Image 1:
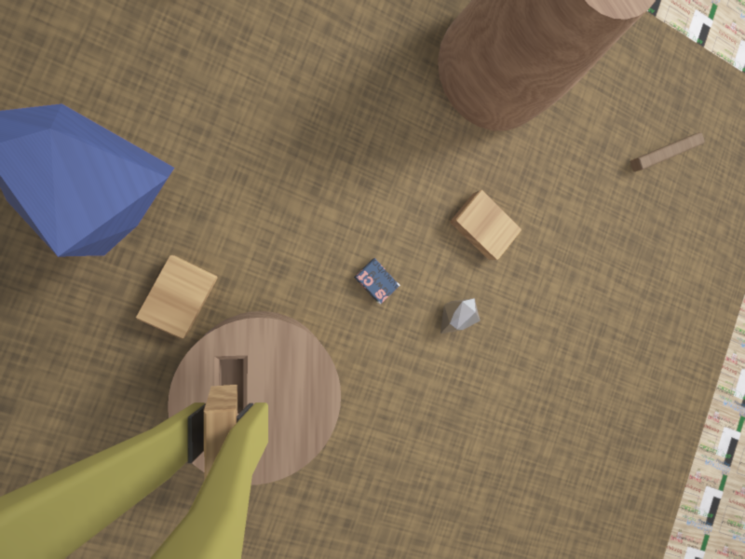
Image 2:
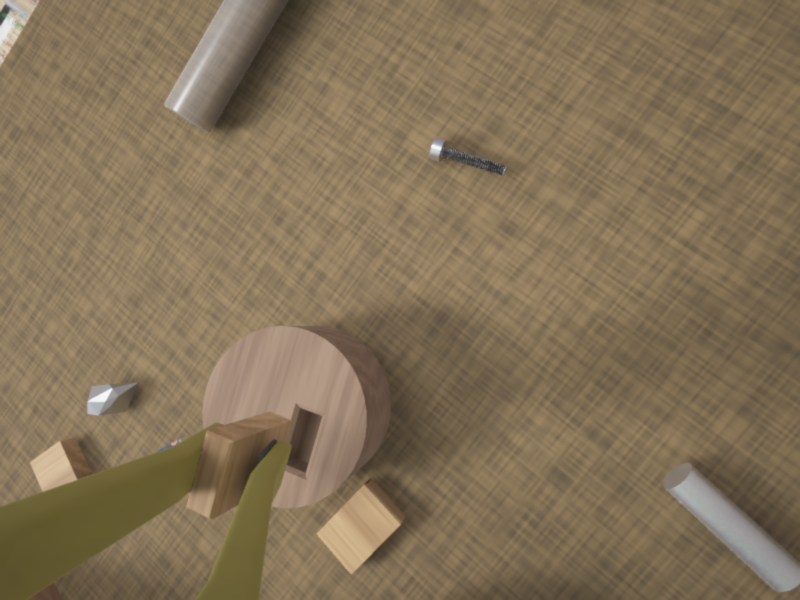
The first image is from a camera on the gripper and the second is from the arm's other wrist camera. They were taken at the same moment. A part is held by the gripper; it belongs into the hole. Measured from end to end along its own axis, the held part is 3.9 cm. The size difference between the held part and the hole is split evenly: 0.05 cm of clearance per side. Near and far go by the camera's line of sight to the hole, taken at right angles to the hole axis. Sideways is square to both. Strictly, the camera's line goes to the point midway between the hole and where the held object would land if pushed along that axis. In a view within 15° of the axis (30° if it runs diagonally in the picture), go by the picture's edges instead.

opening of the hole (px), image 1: (230, 387)
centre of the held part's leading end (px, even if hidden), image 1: (224, 415)
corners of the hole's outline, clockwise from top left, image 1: (218, 360), (243, 359), (243, 414), (218, 416)
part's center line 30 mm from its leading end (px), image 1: (221, 439)
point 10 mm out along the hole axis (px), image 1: (229, 392)
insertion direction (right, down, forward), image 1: [-0.23, -0.01, 0.97]
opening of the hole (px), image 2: (301, 441)
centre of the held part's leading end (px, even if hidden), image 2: (273, 447)
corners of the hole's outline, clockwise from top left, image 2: (298, 408), (320, 416), (303, 474), (281, 465)
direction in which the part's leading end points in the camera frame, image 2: [0.29, 0.06, 0.96]
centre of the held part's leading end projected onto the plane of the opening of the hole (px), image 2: (304, 431)
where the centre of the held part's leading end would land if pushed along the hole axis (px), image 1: (229, 397)
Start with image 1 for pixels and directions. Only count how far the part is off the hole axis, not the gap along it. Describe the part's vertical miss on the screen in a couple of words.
Too far down
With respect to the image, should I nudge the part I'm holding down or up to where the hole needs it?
up
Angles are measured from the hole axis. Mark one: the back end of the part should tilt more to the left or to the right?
left
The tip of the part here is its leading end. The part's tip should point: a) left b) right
b
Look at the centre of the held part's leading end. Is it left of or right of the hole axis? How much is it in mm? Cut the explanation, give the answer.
left, 0.5 mm
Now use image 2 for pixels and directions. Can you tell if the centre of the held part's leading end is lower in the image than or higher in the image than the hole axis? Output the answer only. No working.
higher
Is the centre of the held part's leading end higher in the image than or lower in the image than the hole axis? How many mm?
higher, 3.1 mm
